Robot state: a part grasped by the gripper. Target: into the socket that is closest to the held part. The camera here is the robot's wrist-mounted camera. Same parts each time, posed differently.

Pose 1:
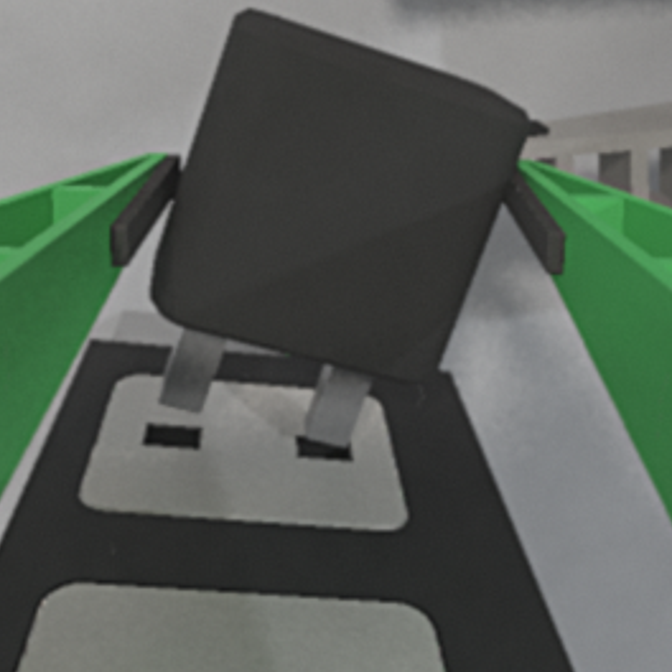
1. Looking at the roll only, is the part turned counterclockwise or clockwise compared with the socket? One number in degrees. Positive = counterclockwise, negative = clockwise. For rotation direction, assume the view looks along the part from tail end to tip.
4
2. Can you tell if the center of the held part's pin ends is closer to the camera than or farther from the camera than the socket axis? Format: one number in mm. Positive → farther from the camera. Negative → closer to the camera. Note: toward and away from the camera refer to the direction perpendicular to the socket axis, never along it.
0.0
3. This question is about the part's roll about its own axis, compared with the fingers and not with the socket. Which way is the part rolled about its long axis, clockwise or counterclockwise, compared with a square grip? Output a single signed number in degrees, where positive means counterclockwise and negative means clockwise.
9
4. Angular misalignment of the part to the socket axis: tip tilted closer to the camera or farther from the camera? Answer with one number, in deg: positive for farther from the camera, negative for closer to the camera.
-1

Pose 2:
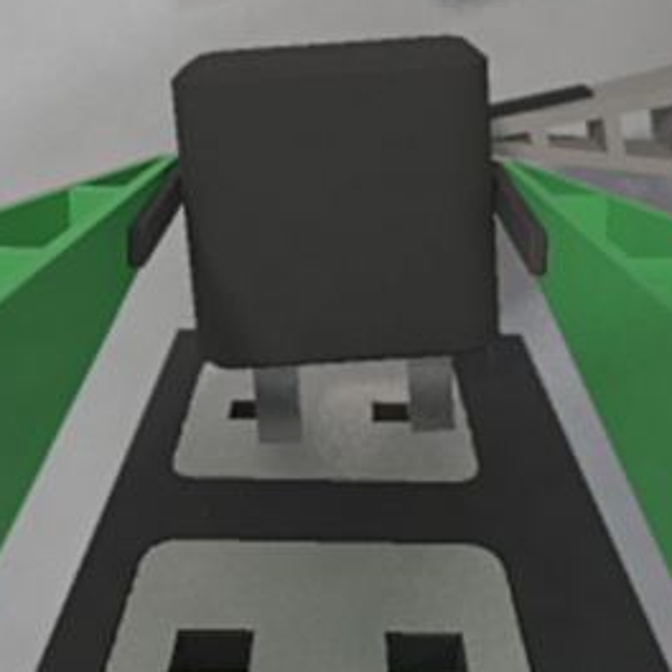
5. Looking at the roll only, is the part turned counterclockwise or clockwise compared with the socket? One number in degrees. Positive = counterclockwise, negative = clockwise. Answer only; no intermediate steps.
0
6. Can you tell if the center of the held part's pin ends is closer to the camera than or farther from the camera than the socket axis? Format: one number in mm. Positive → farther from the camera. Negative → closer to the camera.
-7.9
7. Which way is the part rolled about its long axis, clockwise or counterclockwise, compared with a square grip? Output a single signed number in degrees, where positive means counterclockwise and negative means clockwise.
0
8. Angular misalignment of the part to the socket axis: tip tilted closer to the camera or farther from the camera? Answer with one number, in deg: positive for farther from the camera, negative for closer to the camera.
-1

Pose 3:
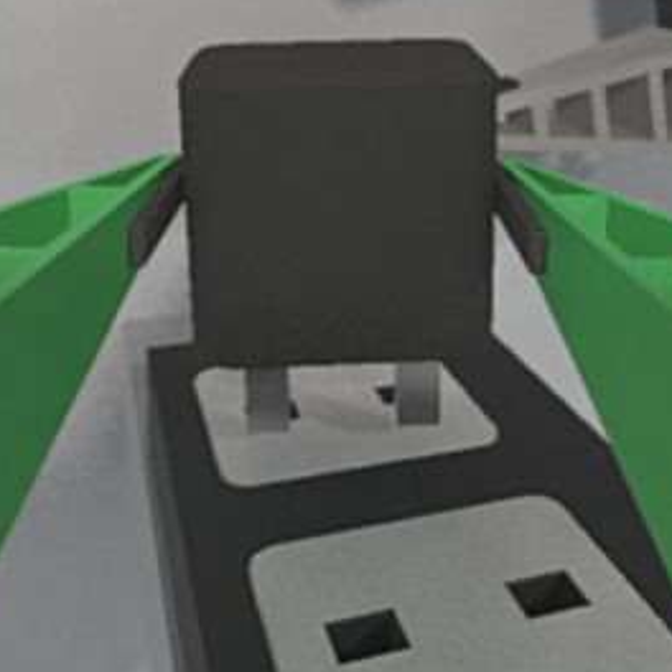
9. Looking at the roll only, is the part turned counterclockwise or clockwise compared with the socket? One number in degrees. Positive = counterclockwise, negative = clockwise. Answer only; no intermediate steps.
-14
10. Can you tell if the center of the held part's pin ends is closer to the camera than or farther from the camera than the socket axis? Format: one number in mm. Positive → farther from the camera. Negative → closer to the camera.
-11.1
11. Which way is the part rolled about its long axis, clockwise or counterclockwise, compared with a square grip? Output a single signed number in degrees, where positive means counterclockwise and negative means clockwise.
3
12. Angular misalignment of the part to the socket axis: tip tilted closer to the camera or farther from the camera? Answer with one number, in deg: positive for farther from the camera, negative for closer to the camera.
3

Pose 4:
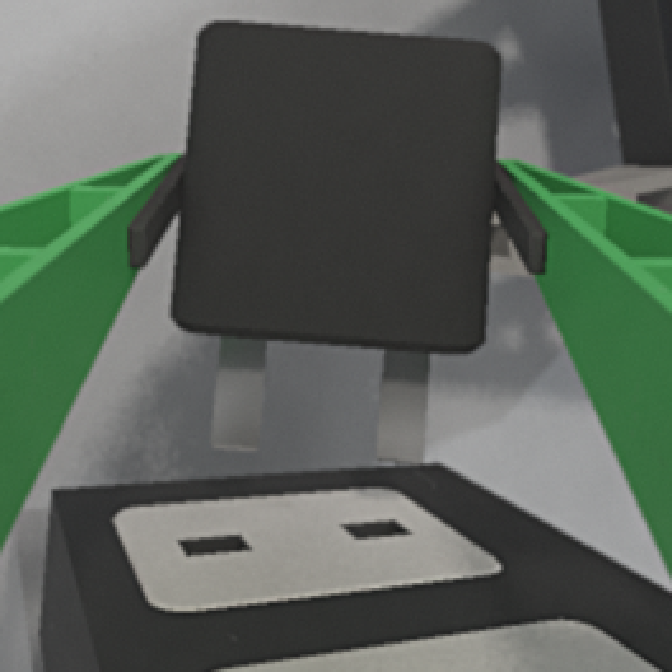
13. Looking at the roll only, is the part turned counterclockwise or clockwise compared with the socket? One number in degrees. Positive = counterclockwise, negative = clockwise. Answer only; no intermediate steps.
-22
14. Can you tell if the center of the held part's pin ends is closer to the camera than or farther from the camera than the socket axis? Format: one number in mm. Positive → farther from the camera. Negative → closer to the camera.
4.0
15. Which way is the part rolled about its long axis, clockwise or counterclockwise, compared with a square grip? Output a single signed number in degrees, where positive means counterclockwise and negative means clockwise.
0
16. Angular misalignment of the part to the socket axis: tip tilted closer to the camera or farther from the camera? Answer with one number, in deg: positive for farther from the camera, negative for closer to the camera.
2

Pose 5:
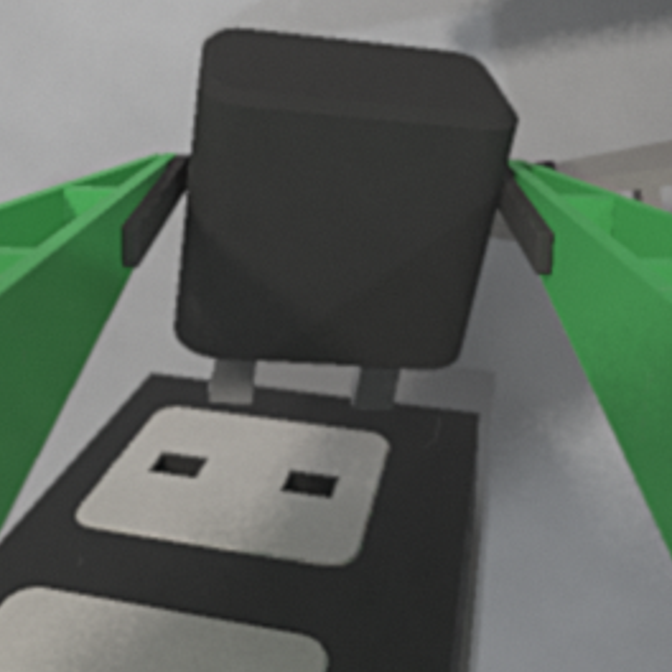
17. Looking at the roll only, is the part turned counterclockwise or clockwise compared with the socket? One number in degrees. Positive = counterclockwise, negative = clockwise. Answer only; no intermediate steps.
19
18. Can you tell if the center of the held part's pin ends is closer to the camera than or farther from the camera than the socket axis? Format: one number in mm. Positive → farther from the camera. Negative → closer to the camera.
-2.2
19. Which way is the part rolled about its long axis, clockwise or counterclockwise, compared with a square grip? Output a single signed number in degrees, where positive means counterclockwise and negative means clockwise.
6
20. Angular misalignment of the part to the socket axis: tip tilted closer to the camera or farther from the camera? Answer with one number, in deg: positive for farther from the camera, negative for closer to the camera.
14

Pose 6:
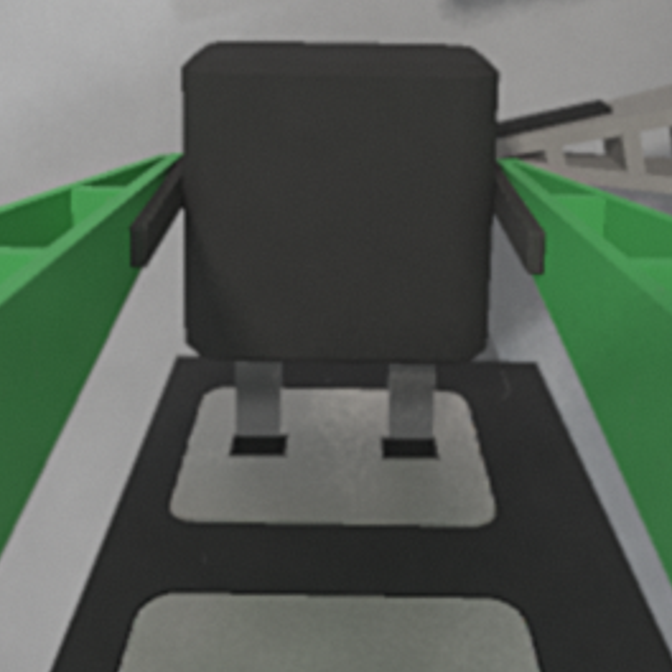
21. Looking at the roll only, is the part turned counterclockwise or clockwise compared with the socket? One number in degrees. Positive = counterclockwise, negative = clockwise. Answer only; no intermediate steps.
0
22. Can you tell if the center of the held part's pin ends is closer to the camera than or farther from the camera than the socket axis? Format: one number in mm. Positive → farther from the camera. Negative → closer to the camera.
0.0
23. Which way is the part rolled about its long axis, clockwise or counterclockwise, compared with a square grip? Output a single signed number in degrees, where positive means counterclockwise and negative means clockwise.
0
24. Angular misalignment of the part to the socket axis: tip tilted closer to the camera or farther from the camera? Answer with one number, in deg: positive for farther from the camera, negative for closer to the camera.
0

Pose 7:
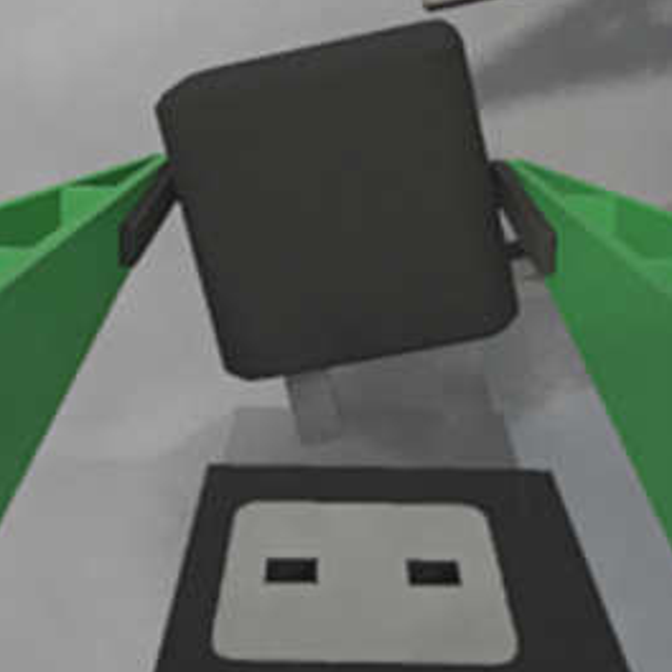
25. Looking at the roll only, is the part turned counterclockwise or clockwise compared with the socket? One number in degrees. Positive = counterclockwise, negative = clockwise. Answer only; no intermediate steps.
-3
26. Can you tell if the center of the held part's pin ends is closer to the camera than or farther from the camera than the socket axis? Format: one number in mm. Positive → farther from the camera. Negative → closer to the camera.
-3.6
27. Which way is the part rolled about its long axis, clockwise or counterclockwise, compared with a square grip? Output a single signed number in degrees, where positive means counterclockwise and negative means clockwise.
-3
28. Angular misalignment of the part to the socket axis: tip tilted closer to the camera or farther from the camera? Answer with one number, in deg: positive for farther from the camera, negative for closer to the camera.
1

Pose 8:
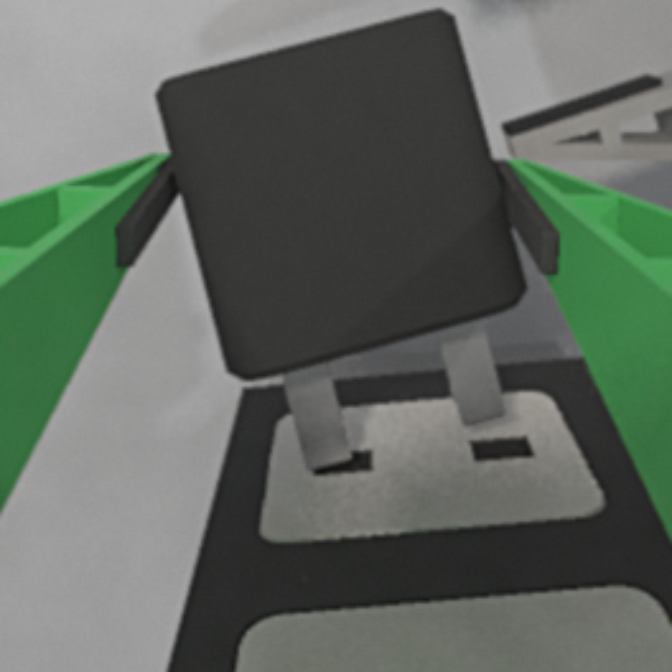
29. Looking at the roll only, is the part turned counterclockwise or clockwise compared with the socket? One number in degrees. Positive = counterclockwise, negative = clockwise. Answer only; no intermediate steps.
4
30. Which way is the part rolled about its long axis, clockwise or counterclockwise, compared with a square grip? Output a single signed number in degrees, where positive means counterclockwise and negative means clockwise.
2
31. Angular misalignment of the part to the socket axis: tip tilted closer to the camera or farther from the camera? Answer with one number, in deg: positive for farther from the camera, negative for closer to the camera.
-6
